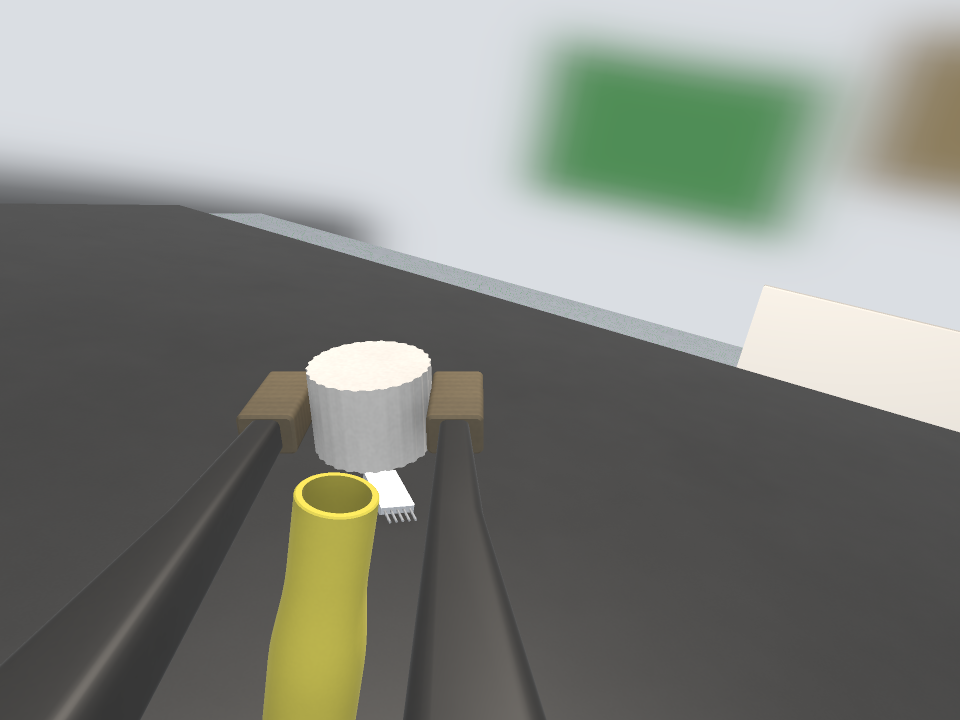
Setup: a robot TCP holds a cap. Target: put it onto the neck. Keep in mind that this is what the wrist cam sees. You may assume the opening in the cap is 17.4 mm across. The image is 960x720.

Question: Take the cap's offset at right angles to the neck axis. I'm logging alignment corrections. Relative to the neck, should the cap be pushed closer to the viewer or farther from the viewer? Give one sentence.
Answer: It should be pushed closer to the viewer.
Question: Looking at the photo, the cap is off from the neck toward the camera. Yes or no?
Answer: No
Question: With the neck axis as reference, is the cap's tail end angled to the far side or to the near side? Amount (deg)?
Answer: 4° to the near side
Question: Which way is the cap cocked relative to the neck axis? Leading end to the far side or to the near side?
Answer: Far side
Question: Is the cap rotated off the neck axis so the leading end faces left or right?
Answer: Right
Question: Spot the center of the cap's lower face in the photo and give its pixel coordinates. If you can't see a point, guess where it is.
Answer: (375, 440)
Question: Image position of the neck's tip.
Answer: (337, 493)
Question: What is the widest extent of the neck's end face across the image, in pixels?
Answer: 86
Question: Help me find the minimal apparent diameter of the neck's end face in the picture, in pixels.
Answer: 46
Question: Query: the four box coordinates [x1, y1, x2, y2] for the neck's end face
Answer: [293, 471, 379, 517]
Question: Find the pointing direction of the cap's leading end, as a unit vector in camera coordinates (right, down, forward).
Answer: [0.00, 0.92, 0.40]
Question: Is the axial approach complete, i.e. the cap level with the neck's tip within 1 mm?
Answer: No
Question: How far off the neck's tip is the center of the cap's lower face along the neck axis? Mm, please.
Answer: 9.3 mm
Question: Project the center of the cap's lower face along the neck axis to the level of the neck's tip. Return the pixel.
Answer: (369, 482)
